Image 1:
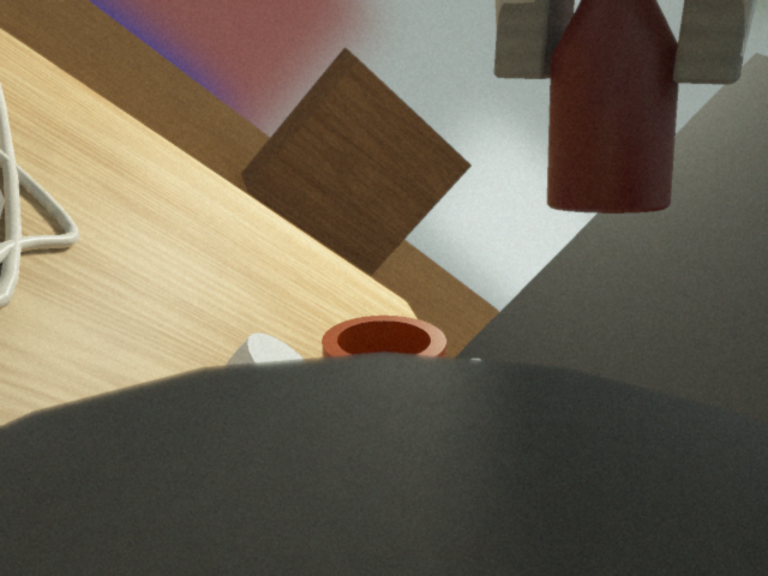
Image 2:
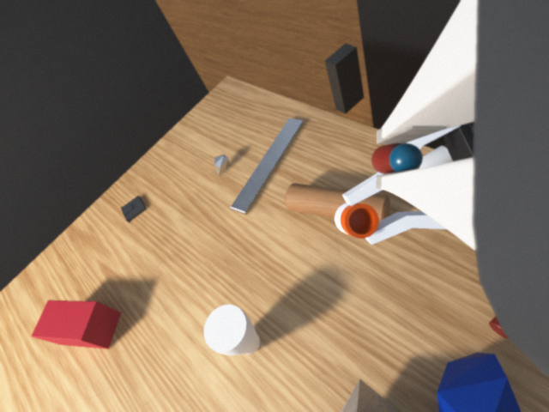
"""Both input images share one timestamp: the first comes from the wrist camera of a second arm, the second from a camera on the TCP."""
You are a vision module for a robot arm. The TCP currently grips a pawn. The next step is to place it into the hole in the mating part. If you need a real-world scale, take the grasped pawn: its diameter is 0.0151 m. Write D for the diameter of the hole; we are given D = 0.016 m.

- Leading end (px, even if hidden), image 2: (385, 159)
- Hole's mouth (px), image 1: (384, 339)
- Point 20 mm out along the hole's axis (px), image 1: (384, 225)
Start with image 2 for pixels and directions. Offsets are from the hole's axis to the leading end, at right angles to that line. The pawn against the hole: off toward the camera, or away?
away
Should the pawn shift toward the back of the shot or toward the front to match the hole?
Toward the front
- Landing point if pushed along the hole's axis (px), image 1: (584, 396)
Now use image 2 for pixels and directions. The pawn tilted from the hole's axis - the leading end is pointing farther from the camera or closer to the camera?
Farther
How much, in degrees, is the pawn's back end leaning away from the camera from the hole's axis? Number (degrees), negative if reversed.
-6
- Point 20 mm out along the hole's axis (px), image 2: (373, 224)
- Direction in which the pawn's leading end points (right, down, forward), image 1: [0.02, 0.98, 0.22]
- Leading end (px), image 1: (606, 207)
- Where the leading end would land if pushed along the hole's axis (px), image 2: (368, 163)
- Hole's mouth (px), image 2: (361, 221)
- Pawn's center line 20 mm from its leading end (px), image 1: (614, 43)
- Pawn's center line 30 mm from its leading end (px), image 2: (403, 159)
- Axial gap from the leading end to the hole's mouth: 27.7 mm
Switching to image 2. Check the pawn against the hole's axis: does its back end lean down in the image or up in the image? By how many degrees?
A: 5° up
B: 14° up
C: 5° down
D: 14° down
C
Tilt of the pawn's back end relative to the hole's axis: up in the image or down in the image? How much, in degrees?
Down, 5°
